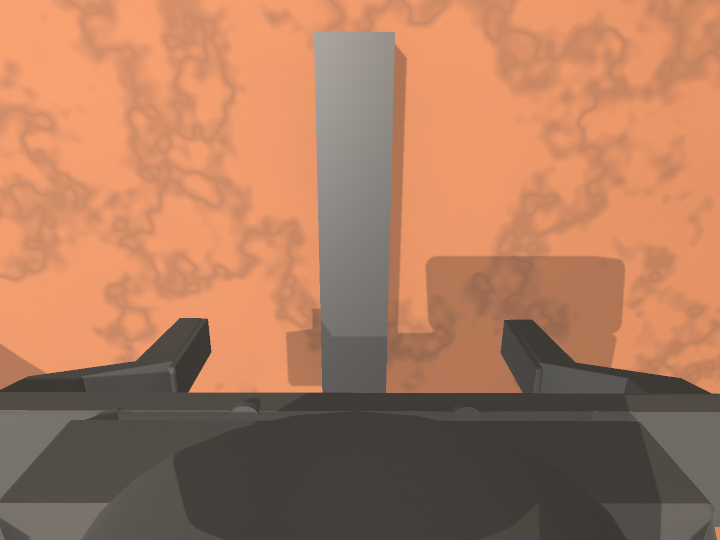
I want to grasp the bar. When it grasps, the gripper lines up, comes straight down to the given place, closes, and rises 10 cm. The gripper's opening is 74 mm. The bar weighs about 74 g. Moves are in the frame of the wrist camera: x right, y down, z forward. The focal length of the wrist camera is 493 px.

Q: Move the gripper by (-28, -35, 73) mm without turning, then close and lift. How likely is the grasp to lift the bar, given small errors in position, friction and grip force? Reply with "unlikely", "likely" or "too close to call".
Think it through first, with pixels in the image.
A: Open fingertips: (196, 224) and (381, 225)
Their height above the table: 11 mm
Way in: a finger hits the bar at (384, 242).
Answer: unlikely

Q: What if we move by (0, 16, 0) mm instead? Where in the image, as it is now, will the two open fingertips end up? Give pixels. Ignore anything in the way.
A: (210, 398) and (501, 398)

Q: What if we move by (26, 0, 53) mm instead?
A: (326, 315) and (531, 316)

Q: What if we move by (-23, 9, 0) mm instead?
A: (117, 371) and (409, 372)

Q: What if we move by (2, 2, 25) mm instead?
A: (241, 332) and (484, 333)
